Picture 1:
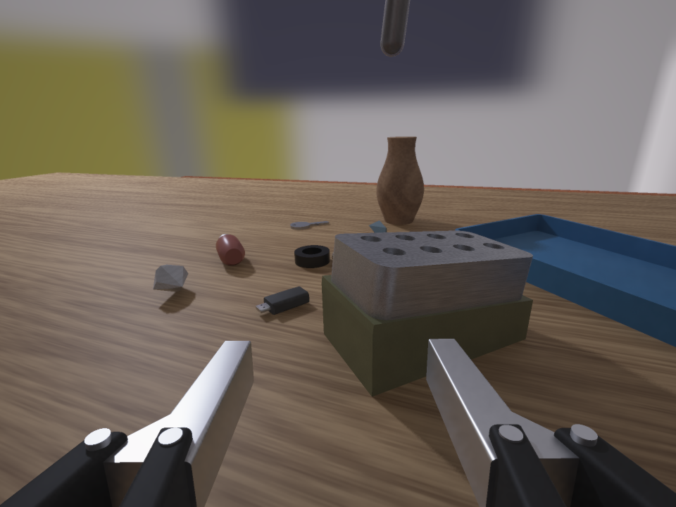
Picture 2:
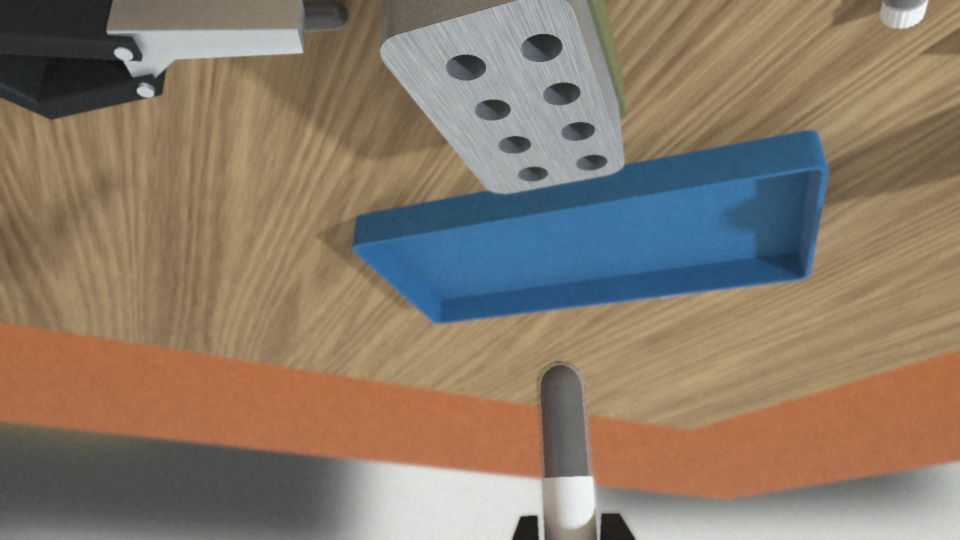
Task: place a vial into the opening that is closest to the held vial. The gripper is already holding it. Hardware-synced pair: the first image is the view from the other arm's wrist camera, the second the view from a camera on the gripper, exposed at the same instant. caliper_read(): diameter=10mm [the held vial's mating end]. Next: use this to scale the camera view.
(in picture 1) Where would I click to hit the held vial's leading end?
(390, 56)

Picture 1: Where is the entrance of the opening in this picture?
(371, 238)

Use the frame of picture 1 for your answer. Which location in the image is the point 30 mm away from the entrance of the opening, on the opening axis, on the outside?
(378, 177)

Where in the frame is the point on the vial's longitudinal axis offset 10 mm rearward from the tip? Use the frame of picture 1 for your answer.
(394, 29)

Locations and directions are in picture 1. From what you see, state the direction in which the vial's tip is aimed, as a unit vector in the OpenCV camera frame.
[-0.10, 0.95, 0.29]

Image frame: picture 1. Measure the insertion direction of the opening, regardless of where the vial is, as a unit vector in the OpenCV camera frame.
[-0.09, 0.95, 0.30]

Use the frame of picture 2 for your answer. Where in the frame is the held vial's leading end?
(559, 361)

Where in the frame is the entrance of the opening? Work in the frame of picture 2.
(541, 48)

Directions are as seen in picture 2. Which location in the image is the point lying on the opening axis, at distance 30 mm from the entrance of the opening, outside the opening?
(548, 151)

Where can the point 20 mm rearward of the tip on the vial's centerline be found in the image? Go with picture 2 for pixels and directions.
(565, 462)

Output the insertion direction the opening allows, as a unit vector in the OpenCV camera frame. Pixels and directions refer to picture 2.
[-0.02, -0.94, 0.35]

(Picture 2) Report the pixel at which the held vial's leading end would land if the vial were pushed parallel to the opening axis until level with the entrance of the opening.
(539, 44)

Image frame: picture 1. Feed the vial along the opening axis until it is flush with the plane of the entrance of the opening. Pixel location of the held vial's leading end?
(368, 238)

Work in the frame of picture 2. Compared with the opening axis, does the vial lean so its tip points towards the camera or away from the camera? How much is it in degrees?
0°

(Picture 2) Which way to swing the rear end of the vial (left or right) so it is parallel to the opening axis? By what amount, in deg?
0°

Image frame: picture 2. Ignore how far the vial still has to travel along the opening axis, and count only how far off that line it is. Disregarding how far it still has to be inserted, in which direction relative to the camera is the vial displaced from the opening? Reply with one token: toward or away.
toward

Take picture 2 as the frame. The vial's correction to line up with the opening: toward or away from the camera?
Away

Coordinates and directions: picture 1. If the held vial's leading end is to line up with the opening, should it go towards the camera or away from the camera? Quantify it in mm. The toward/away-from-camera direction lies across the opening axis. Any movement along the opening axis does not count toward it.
1 mm away

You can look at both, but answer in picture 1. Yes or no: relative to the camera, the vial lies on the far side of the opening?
No
